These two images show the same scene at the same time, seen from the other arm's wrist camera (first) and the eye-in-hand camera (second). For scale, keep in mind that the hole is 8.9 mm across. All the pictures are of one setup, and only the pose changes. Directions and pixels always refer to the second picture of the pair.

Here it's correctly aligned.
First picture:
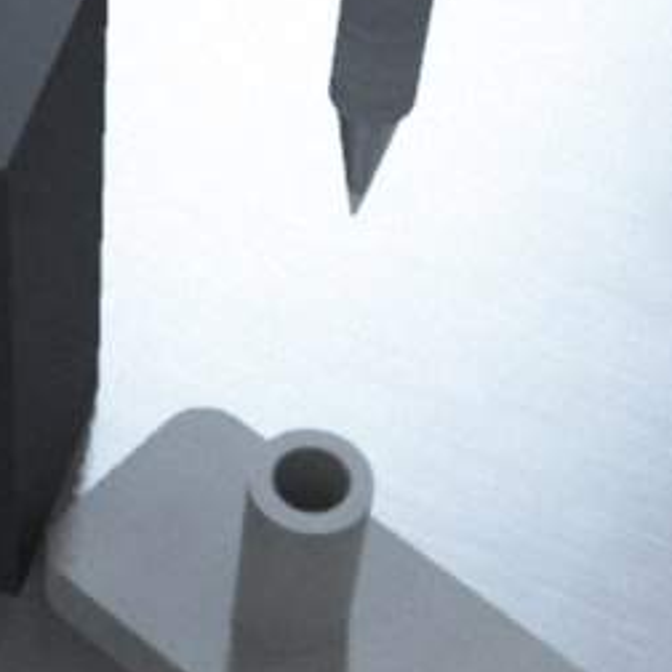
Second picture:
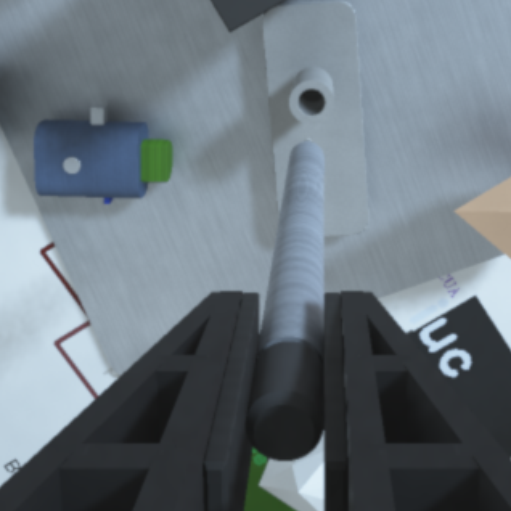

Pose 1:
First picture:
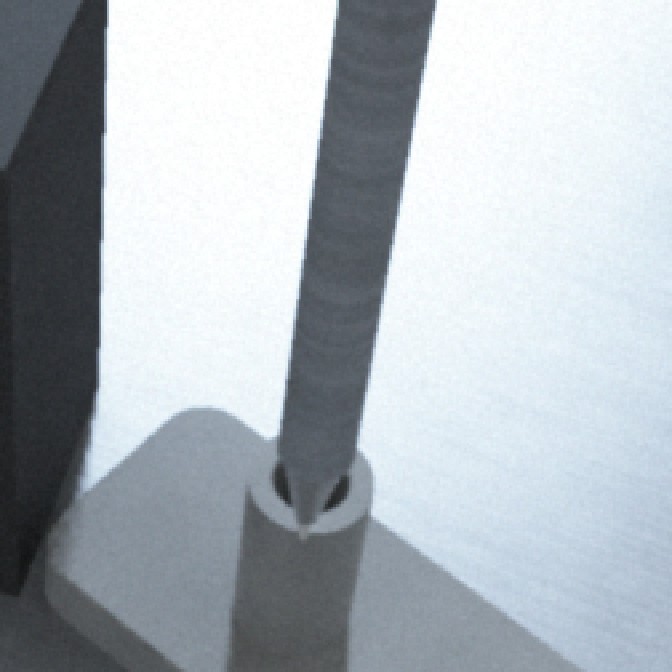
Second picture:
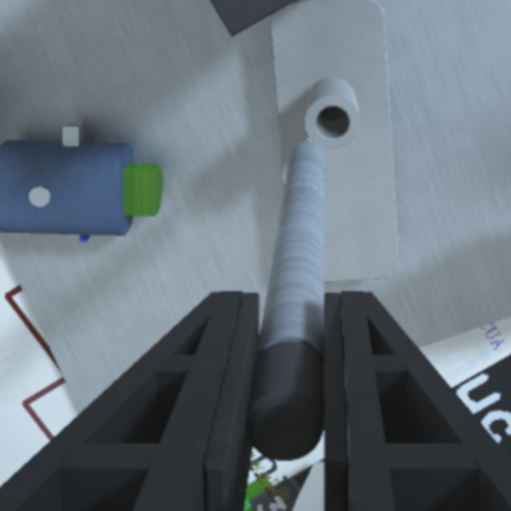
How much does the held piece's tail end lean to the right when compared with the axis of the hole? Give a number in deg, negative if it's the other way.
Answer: 0

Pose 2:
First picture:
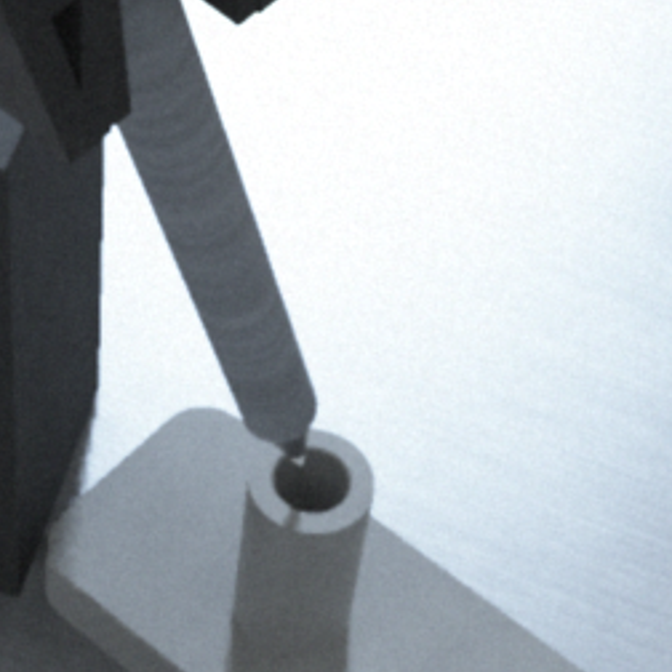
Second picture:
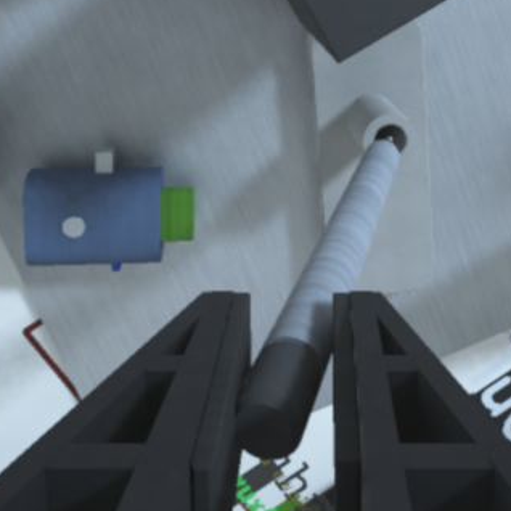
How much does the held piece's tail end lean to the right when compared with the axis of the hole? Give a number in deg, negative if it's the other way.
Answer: -19

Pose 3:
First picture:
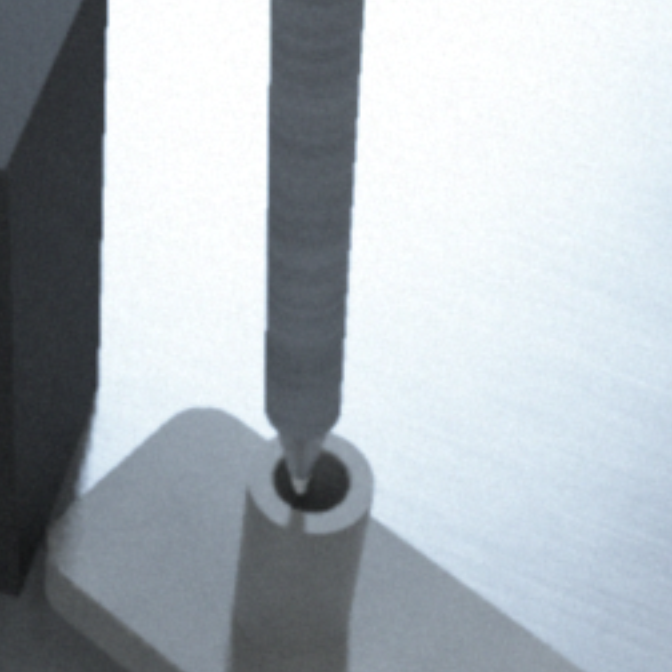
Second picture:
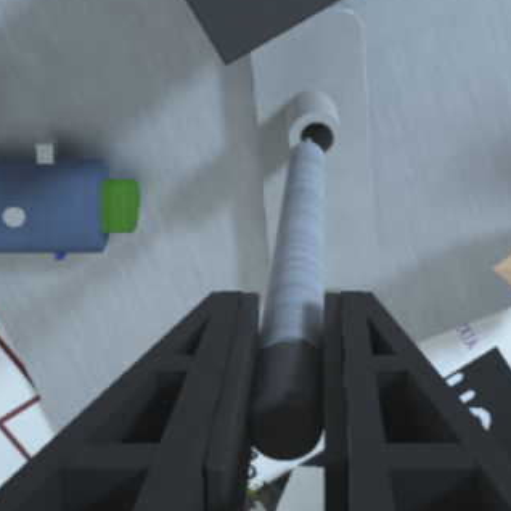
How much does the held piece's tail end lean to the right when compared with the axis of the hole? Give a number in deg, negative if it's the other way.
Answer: -4

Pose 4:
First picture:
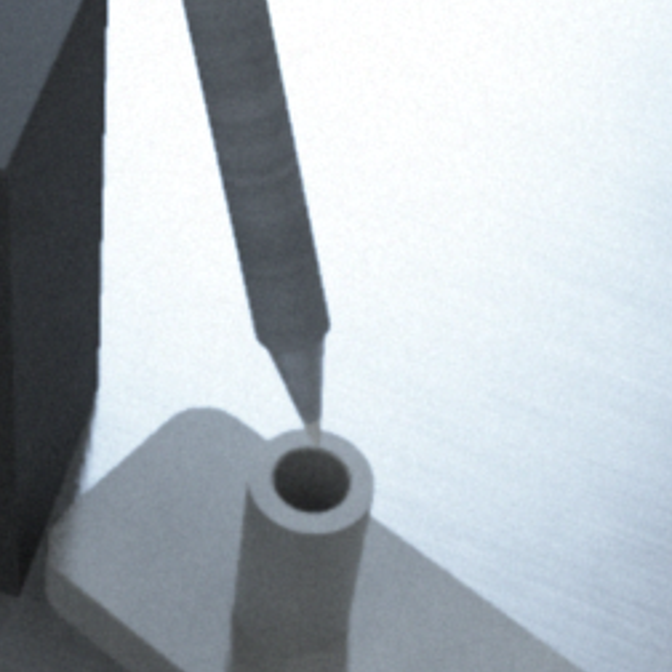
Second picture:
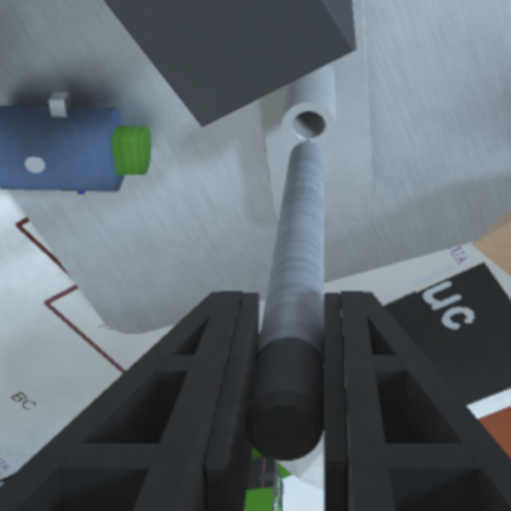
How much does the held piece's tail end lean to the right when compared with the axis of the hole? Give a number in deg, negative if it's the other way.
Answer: -1
